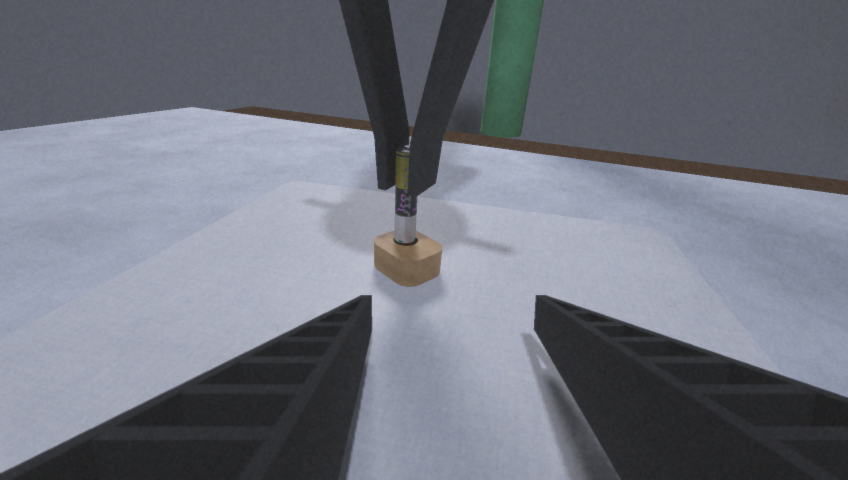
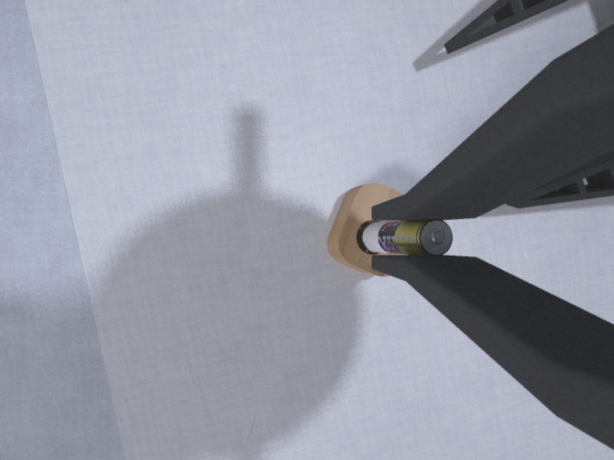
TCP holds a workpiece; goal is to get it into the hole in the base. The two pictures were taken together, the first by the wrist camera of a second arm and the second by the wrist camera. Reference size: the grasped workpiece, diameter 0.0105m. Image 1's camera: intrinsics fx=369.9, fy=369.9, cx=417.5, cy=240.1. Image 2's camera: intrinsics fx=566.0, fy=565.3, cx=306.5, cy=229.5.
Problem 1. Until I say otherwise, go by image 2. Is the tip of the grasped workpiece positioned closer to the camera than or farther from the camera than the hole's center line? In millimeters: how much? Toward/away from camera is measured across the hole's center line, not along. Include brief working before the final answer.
Image 2: tip at (376, 237), hole at (372, 237)
Image 1: tip at (404, 238), hole at (405, 239)
Let g be the gap along the axis, d the offset away from image 2's camera, and s the offset downward in image 2
s ≈ 0.0 mm
In image 2 it looks 1.2 mm out along the axis: 0.37 g + 0.93 d = 1.2
In image 1 it looks 0.6 mm out along the axis: 0.89 g - 0.41 d + 0.2 s = 0.6
Solving: g = 1.1 mm, d = 0.9 mm
Answer: farther, 0.9 mm
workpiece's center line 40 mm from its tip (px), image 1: (407, 158)
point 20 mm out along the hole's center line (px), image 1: (407, 202)
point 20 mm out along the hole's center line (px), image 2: (396, 237)
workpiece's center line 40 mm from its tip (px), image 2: (429, 237)
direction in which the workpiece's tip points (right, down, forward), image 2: [-0.26, 0.01, 0.96]
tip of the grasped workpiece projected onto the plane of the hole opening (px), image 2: (375, 237)
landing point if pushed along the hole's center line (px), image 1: (404, 240)
